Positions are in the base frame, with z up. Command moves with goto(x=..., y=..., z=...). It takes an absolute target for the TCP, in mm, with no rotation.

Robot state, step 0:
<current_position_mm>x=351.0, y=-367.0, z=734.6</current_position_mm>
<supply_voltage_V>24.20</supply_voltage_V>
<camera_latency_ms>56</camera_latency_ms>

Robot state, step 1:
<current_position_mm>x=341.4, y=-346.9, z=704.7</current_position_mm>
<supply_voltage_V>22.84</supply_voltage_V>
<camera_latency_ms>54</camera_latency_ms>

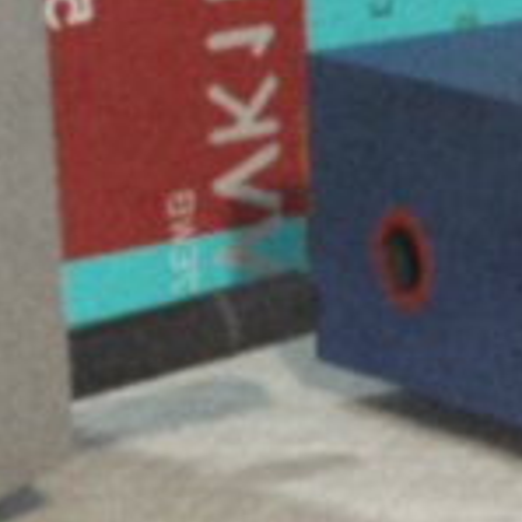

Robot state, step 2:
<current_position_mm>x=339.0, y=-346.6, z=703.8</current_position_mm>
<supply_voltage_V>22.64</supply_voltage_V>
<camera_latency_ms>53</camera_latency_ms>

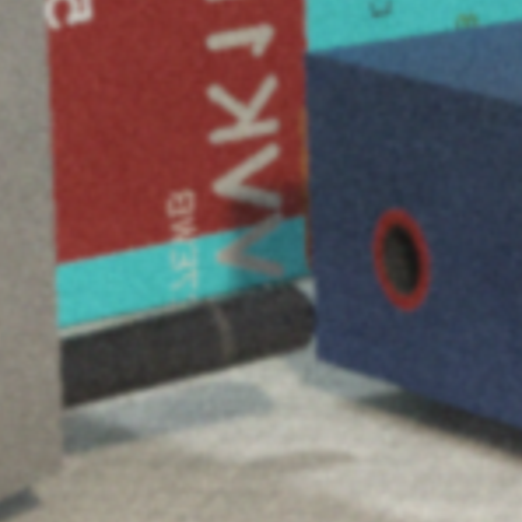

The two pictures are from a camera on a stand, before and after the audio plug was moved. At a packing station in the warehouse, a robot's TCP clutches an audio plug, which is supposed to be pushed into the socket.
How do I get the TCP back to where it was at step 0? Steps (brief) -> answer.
Now at x=339.0, y=-346.6, z=703.8
Move by x=12.0, y=-20.4, z=30.8
x: 339.0 + 12.0 = 351.0
y: -346.6 - 20.4 = -367.0
z: 703.8 + 30.8 = 734.6
So: goto(x=351.0, y=-367.0, z=734.6)

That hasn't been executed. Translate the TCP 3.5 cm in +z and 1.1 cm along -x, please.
goto(x=328.0, y=-346.6, z=738.8)
